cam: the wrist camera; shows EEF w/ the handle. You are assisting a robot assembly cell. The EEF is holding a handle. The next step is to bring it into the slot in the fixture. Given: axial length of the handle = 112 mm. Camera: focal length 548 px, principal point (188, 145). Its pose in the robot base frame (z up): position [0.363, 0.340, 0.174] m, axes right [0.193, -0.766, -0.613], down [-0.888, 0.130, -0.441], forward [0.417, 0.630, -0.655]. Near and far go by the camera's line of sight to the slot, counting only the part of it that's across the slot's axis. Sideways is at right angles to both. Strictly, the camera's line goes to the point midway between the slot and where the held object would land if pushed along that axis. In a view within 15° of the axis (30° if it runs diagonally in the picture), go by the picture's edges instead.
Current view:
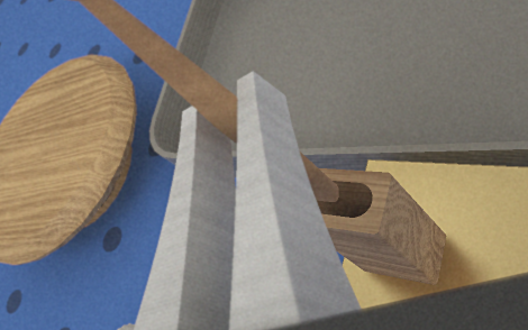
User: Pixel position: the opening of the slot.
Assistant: (341, 198)

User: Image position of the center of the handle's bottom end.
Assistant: (326, 196)

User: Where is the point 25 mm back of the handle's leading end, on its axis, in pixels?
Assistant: (266, 146)

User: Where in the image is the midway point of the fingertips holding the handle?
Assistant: (232, 100)

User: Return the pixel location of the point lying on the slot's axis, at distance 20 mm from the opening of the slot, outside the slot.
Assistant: (297, 159)

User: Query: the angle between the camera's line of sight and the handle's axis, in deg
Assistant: 35

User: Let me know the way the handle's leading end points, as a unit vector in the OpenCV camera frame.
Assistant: [0.61, 0.44, 0.66]

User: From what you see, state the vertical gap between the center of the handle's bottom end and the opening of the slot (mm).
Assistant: 3.5

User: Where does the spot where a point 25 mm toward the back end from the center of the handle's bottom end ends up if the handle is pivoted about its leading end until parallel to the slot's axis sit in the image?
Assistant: (266, 146)

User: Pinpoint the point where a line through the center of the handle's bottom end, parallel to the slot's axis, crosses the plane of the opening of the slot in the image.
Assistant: (333, 202)

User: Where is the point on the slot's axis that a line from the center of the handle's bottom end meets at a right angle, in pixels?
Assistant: (334, 192)

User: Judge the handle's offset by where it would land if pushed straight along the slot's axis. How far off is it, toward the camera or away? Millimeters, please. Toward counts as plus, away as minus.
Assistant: -0.8 mm

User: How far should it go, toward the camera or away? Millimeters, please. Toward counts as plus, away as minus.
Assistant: +0.8 mm

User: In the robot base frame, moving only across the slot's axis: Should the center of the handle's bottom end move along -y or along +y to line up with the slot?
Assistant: -y

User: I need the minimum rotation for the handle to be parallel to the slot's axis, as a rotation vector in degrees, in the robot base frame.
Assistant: [0, 0, 0]

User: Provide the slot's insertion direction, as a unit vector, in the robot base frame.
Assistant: [0.00, 0.00, -1.00]

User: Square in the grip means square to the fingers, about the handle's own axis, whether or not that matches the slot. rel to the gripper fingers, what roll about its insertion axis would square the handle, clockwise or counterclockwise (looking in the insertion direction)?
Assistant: counterclockwise

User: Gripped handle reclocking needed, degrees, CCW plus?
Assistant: +23°

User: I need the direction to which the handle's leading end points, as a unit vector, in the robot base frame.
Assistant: [0.00, 0.00, -1.00]

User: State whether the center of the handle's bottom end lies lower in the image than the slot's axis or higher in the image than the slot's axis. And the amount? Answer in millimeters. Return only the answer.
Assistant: 1.8 mm lower
